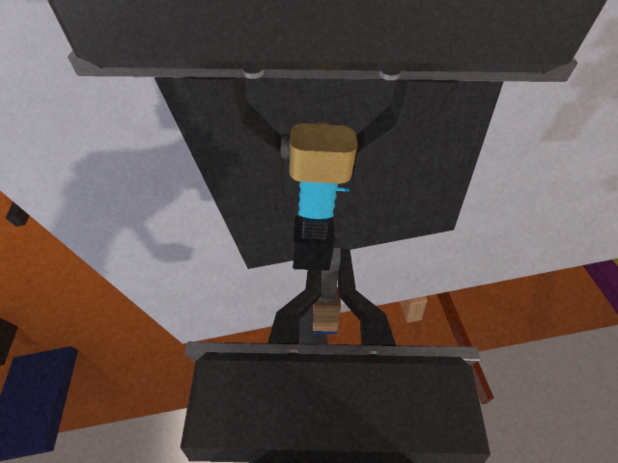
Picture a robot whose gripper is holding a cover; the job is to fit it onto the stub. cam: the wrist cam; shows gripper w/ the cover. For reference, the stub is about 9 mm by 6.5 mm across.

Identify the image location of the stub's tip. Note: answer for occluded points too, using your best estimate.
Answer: (331,253)
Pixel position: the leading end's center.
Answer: (311,257)
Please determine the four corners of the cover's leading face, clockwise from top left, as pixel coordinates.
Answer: (293,243), (329,245), (329,271), (292,269)
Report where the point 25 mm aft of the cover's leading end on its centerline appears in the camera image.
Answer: (314,224)
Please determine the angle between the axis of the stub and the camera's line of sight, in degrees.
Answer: 35
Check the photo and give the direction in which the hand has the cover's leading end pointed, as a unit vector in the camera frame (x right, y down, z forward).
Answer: [-0.05, 0.62, 0.78]
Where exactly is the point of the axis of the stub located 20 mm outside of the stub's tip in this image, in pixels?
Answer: (333,228)
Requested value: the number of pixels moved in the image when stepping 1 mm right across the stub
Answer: 2.0
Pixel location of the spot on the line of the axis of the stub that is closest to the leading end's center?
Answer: (331,250)
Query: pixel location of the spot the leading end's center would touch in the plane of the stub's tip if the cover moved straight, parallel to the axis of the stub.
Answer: (311,259)
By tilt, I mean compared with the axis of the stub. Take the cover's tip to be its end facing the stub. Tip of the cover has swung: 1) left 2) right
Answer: 1
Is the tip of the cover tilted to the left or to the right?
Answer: The tip is tilted to the left.
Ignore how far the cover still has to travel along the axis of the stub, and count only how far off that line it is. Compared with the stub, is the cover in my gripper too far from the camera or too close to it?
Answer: It's too close to the camera.
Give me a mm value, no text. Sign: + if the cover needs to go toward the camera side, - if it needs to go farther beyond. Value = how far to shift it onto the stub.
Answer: -5
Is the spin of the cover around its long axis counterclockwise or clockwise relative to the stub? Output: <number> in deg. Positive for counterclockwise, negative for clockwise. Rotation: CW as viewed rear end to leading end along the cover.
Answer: 0
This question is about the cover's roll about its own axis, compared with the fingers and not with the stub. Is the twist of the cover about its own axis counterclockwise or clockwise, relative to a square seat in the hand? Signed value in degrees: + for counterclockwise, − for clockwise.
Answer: 0
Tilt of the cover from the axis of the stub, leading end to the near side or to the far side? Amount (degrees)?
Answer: 1° to the near side
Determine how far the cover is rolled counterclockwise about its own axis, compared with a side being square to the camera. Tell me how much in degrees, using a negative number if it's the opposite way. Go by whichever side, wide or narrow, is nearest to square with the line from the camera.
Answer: 4
